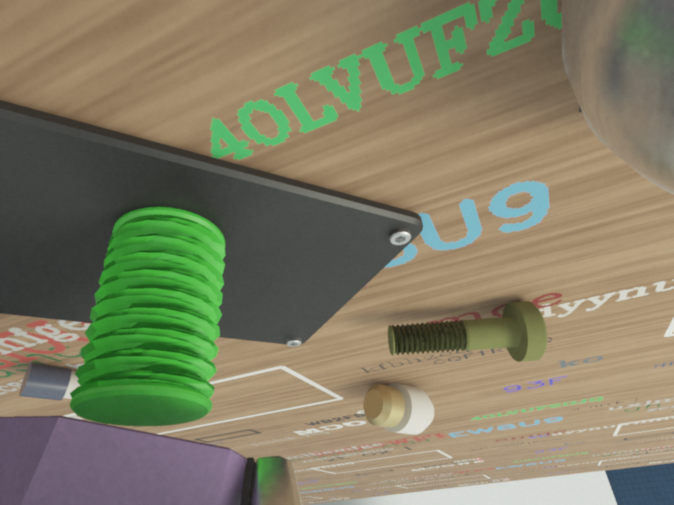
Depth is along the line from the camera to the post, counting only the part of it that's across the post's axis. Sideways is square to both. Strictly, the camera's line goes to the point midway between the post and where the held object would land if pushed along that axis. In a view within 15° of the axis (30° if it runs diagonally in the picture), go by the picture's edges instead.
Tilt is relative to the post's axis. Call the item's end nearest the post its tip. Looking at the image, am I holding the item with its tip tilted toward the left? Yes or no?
No
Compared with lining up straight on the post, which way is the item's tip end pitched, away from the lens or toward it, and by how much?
Toward the lens, 5.6°
